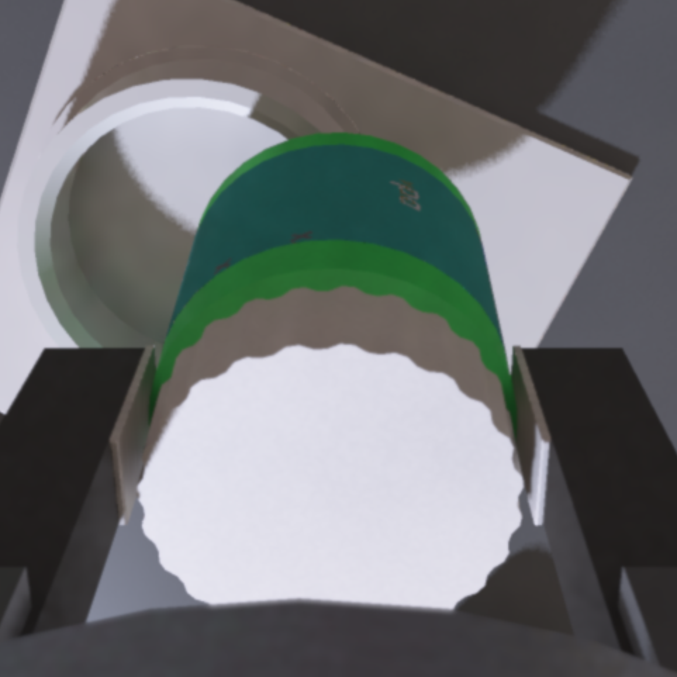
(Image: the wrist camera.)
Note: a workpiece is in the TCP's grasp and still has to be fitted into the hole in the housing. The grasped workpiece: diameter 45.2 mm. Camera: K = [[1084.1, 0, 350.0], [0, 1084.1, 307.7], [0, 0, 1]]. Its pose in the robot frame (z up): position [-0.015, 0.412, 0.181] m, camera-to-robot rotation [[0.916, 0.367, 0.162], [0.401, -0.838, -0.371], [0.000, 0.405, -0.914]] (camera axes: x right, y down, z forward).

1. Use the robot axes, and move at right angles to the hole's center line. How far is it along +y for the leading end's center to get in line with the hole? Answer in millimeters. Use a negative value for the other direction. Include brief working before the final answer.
Move right ≈ -22.0 mm, along [0.98, 0.20, 0.00]
Move to the far side ≈ 5.3 mm, along [0.20, -0.98, 0.00]
y: -22.0 × 0.2 + 5.3 × -0.98 = -9.6 mm
=> -9.6
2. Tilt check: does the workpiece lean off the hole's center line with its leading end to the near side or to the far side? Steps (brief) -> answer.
If it were straight, the workpiece would be seen about 21° from end-on
It's seen about 28° from end-on
Its tail end leans 28 - 21 = 7° to the far side, so its leading end points to the near side
=> Near side
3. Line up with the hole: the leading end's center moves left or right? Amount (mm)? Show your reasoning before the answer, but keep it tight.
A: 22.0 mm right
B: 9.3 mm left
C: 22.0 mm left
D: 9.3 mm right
Leading end at (338, 263), hole at (197, 258)
Gap along the axis ≈ 3.6 mm
Pushed straight in, it lands at (338, 254)
Its miss has a component of 137.8 px right
Scale that way ≈ 6.26 px/mm
Offset = 137.8 / 6.26 = 22.0 mm
=> C
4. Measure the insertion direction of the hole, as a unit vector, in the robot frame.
[0.00, 0.00, -1.00]
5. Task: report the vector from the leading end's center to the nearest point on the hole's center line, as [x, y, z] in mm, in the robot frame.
[-20.5, -9.7, 0.0]
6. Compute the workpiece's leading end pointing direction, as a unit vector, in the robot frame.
[-0.04, 0.11, -0.99]
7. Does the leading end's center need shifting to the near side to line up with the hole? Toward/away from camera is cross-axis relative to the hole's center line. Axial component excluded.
No
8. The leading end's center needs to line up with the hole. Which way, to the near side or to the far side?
Far side
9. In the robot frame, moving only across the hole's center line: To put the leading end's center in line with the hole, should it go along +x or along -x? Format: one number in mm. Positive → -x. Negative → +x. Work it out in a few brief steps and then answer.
Move right ≈ -22.0 mm, along [0.98, 0.20, 0.00]
Move to the far side ≈ 5.3 mm, along [0.20, -0.98, 0.00]
x: -22.0 × 0.98 + 5.3 × 0.2 = -20.5 mm
=> 20.5
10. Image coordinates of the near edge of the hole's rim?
(221, 113)
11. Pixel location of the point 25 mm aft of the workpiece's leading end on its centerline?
(335, 348)
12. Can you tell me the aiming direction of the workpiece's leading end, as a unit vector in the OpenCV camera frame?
[0.01, -0.51, 0.86]
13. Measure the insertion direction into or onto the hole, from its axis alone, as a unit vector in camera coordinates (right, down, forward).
[0.00, -0.40, 0.91]
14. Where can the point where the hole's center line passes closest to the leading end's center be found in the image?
(194, 266)
